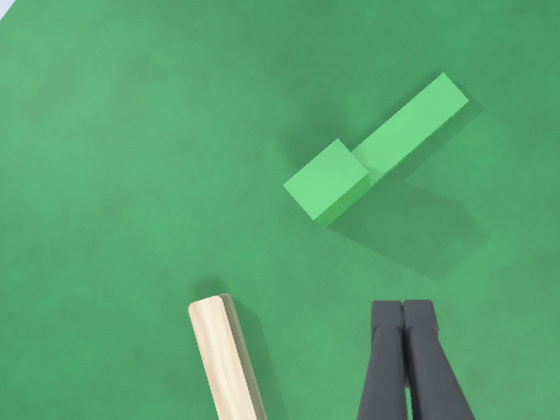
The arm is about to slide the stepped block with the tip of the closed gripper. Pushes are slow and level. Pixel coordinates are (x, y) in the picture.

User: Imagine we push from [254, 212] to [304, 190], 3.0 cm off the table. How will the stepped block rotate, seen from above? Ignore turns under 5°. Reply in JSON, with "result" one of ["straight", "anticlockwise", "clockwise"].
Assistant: {"result": "straight"}

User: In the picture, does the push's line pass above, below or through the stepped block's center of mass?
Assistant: Through it

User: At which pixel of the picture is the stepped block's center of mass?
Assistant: [352, 171]

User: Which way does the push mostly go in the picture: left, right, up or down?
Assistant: right
